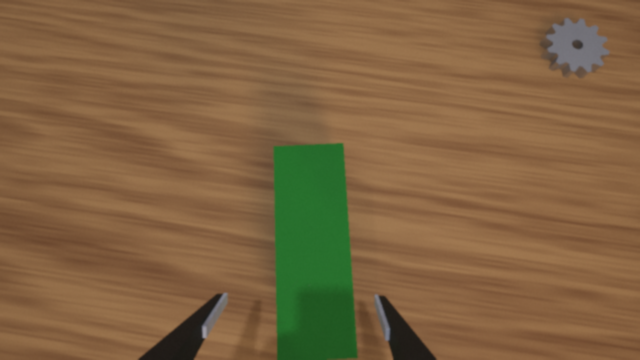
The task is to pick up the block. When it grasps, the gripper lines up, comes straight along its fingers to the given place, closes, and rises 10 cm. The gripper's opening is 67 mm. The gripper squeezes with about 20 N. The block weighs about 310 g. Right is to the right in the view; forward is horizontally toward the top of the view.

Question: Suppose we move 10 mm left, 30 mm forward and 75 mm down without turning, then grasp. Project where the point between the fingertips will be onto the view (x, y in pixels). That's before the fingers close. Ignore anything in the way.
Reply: (293, 242)

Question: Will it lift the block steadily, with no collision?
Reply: No
